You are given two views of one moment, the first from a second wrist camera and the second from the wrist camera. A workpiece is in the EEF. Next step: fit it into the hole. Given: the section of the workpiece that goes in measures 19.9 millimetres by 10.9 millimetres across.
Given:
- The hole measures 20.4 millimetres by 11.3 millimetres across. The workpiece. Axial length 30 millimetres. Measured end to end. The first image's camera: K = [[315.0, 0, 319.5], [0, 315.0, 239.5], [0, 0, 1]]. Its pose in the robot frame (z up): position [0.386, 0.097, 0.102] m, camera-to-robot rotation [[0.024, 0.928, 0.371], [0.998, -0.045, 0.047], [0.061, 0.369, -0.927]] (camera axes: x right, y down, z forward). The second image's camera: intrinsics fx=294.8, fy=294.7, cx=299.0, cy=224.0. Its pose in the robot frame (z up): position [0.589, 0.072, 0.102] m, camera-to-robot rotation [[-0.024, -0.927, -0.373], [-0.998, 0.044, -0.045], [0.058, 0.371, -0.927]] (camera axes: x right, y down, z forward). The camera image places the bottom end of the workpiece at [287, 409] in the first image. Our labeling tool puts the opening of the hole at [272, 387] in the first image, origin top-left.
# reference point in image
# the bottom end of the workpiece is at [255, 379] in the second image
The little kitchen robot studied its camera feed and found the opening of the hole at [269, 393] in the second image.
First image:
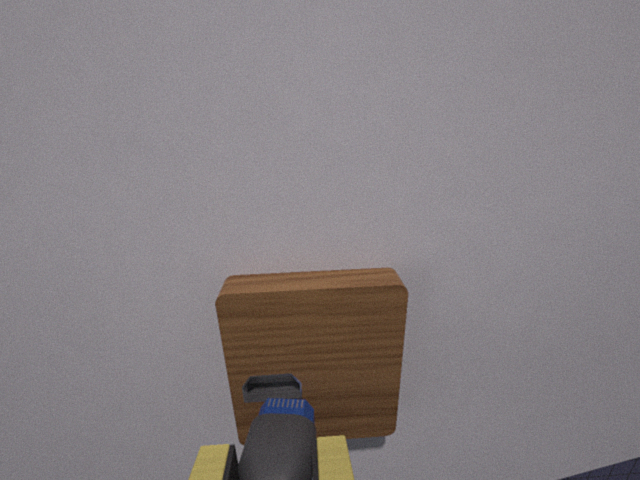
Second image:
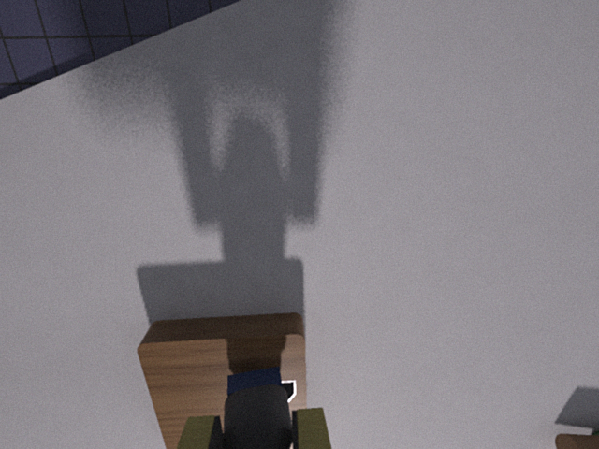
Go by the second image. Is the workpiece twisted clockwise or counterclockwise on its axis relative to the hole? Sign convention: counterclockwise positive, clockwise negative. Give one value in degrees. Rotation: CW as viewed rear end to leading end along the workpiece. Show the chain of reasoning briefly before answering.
Across its leading end, its midline runs from [229, 384] to [280, 375]
Matched to the hole, that would run from [229, 384] to [280, 375]
So it's rolled about 0°
=> 0
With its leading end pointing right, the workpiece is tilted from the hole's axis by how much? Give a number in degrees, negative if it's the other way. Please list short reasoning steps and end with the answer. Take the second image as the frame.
Leading end at [255, 379]
20 mm back along its center line: [258, 432]
If it were straight, that would be at [250, 431]
The difference has a component of 8.2 px right
At about 3.02 px/mm, that's 8.2 / 3.02 = 2.7 mm
Its rear end leans asin(2.7 / 20) = 8° that way, so its leading end points left
=> -8
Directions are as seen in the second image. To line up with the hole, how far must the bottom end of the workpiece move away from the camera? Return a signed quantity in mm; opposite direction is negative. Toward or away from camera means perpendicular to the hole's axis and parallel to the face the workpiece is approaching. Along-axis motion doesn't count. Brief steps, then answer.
The second image: leading end at [255, 379], hole at [269, 393]
The first image: leading end at [287, 409], hole at [272, 387]
Let g be the gap along the axis, d the offset away from the second image's camera, and s the offset to the right in the second image
s ≈ -6.2 mm
In the second image it looks -4.6 mm out along the axis: 0.78 g + 0.62 d + 0.02 s = -4.6
In the first image it looks 7.1 mm out along the axis: 0.73 g - 0.68 d + 0.03 s = 7.1
Solving: g = 1.5 mm, d = -9.1 mm
=> 9.1
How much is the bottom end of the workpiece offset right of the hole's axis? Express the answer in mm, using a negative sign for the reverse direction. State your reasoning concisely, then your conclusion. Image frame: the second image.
Leading end at [255, 379], hole at [269, 393]
Gap along the axis ≈ 1.5 mm
Pushed straight in, it lands at [255, 376]
Its miss has a component of 15.4 px left
Scale that way ≈ 2.47 px/mm
Offset = 15.4 / 2.47 = 6.2 mm
=> -6.2
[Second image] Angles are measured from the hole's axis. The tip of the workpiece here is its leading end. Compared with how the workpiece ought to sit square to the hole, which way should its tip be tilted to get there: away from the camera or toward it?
Away from the camera
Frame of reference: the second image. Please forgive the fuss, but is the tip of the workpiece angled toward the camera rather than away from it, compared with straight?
Yes
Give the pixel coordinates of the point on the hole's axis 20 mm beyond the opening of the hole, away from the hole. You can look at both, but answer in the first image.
[266, 440]
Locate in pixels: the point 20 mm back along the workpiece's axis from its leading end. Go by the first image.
[276, 462]
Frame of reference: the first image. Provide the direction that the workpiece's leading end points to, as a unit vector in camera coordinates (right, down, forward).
[0.07, -0.31, 0.95]
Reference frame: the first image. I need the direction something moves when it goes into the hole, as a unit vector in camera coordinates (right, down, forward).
[-0.06, -0.37, 0.93]
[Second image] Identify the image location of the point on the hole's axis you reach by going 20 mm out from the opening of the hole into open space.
[267, 444]
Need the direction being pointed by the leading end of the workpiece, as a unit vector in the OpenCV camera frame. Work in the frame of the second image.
[-0.19, -0.42, 0.89]
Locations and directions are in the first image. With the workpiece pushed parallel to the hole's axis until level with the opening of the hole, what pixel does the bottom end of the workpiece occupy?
[287, 406]
